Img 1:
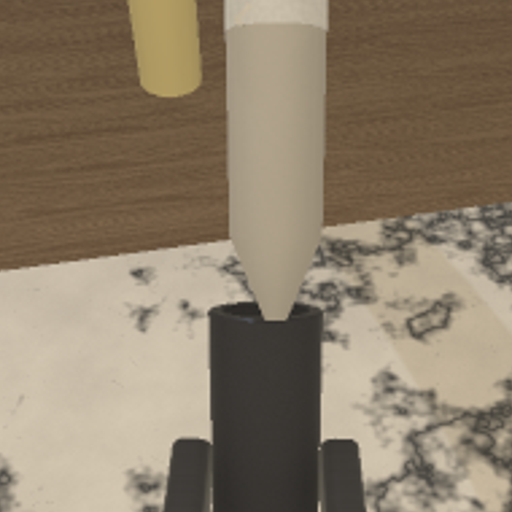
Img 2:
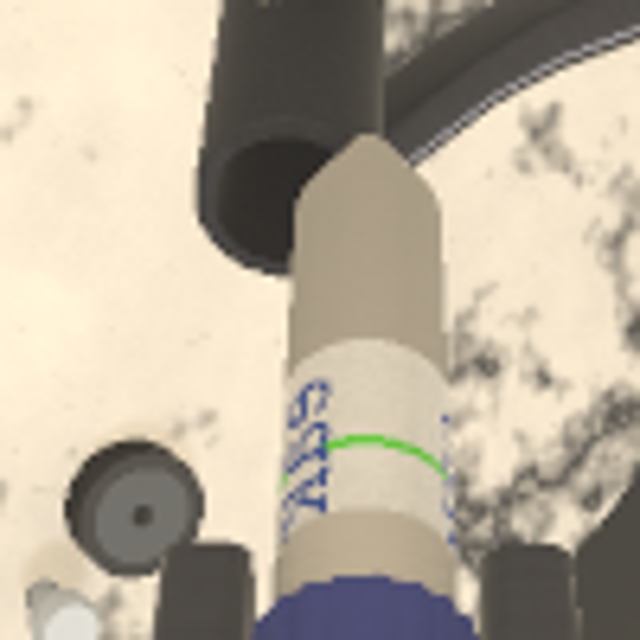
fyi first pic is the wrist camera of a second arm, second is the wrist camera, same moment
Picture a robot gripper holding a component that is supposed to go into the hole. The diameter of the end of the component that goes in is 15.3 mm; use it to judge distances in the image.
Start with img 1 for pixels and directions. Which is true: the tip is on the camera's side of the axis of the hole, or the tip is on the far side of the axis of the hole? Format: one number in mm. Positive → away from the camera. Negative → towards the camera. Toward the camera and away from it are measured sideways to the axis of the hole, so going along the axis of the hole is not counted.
-11
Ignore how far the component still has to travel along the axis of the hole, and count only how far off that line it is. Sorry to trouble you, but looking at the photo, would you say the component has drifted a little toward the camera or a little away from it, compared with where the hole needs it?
toward
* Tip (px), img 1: x=275, y=319
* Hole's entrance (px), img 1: x=265, y=309
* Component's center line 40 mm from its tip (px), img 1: x=275, y=58
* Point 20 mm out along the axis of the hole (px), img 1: x=265, y=196
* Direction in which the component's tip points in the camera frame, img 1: [0.00, 0.95, 0.33]
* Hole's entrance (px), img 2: x=287, y=202
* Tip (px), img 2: x=368, y=148
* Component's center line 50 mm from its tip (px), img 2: x=366, y=452
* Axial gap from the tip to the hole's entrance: 0 mm
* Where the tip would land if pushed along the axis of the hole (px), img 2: x=368, y=147
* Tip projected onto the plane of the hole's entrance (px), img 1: x=275, y=320
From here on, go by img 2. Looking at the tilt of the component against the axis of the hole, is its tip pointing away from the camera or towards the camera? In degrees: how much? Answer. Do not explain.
0 degrees
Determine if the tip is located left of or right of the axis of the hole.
Right
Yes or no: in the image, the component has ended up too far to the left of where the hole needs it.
No
